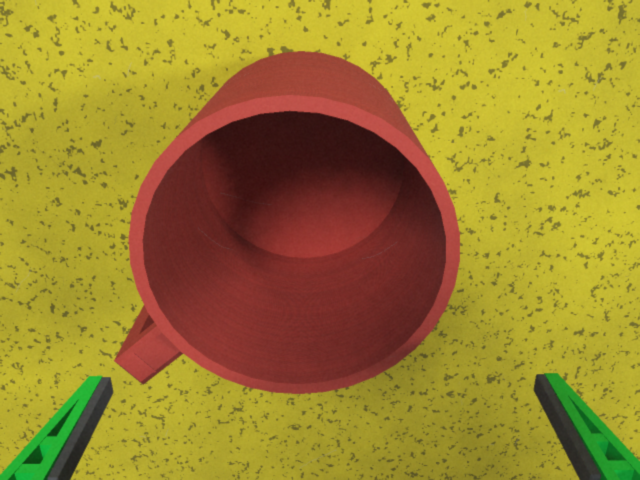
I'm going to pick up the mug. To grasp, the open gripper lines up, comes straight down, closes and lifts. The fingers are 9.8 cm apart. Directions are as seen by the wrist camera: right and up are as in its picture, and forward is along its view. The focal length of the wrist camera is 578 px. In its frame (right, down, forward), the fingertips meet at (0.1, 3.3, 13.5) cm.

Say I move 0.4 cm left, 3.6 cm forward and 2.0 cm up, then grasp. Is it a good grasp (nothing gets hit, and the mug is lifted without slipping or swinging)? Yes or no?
Yes
